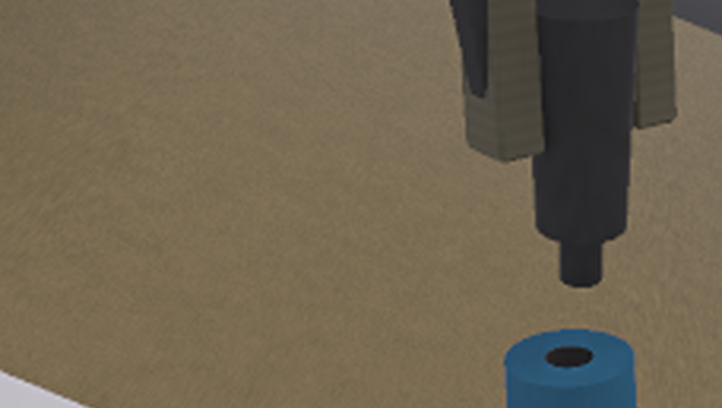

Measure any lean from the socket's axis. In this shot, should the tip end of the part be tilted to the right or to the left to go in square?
It should be tilted to the right.

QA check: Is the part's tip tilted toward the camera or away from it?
The tip is tilted 6° away from the camera.

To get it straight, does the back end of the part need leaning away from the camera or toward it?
Away from the camera

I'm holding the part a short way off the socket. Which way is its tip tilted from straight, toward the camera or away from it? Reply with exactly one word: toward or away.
away

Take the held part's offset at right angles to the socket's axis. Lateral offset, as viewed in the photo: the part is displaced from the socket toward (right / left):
Right

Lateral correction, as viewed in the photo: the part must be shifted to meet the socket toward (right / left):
Left

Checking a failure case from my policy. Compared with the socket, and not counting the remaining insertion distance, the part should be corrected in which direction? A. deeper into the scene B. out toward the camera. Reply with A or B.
B

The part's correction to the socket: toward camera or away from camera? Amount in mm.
Toward camera, 4 mm.
